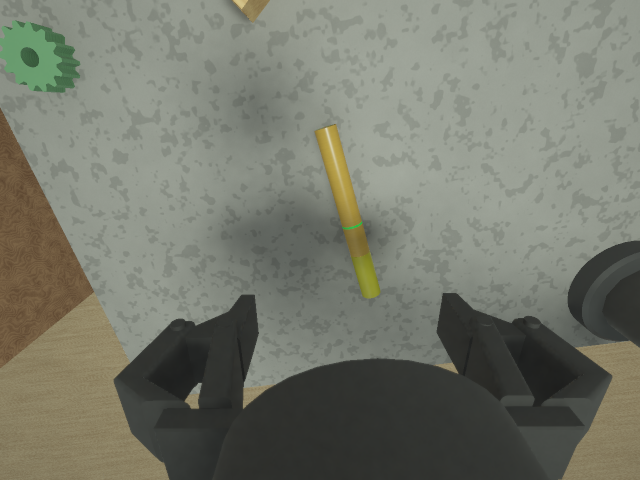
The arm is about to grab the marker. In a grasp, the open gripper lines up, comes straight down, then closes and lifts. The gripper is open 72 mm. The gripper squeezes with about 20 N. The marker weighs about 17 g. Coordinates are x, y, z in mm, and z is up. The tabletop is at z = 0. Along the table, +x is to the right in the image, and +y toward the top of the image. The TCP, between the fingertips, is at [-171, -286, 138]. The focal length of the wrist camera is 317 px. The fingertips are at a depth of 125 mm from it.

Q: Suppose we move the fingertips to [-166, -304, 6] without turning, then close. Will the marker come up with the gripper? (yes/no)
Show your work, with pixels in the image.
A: Open fingertips: [295, 235] and [385, 234]
Their height above the table: 6 mm
Way in: clear.
The fingers overlap it by 10 mm from their tips.
Width at the pads: 18 mm
Once gripped, the pads press on it head-on.
Weight: about 17 g
Center of mass: [350, 219], 14 mm horizontally from the middle of where it's gripped
The pads can hold that.
Answer: yes
